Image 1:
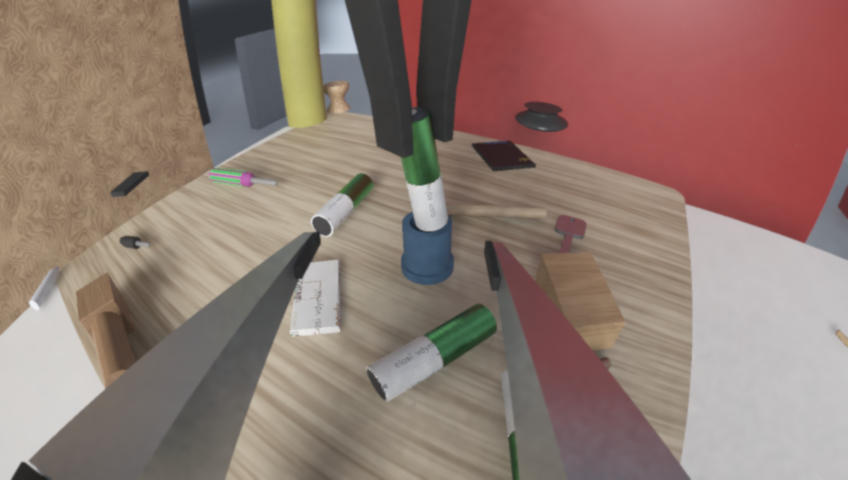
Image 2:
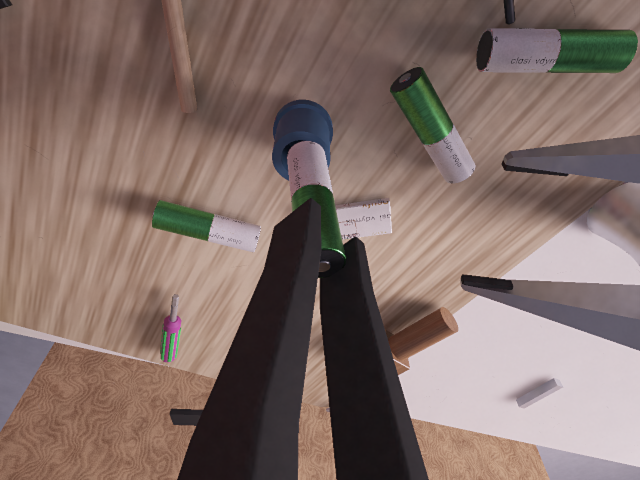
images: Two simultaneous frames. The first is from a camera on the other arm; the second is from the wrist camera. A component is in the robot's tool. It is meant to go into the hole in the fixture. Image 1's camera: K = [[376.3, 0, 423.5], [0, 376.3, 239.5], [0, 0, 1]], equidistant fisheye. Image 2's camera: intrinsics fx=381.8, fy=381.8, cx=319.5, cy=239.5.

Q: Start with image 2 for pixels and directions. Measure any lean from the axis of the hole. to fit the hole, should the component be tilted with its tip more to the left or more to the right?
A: right
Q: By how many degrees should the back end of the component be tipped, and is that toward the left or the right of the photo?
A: 7.0°, toward the left.
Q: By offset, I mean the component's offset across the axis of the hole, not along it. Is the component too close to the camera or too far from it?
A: Too close
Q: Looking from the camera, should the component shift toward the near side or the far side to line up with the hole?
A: Far side
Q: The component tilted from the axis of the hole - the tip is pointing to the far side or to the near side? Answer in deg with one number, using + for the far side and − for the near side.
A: -7.8
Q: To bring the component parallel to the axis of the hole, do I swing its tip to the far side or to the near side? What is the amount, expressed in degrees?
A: 7.8 deg to the far side
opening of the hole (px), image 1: (426, 222)
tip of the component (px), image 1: (431, 220)
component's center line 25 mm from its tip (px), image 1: (424, 184)
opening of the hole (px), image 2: (301, 158)
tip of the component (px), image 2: (306, 156)
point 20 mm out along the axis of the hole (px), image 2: (299, 180)
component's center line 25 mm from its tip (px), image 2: (311, 191)
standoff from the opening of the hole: 2.8 mm
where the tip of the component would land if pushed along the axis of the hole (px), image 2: (306, 153)
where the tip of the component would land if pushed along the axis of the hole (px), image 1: (431, 224)
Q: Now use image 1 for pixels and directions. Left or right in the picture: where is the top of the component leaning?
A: Left
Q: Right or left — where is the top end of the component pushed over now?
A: It is pushed over to the left.
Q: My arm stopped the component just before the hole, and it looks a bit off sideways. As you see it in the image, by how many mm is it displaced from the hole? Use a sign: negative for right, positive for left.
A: -2.7 mm
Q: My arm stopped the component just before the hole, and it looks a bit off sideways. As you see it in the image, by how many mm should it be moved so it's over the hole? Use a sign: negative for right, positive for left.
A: +2.7 mm
